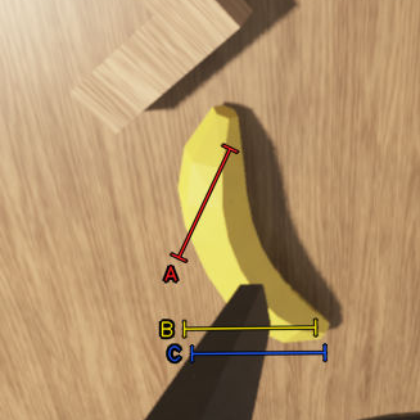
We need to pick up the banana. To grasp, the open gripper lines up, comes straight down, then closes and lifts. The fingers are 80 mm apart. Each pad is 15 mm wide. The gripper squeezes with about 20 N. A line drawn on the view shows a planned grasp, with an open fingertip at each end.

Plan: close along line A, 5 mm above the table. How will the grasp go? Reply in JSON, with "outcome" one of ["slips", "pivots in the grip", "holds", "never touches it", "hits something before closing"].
{"outcome": "hits something before closing"}
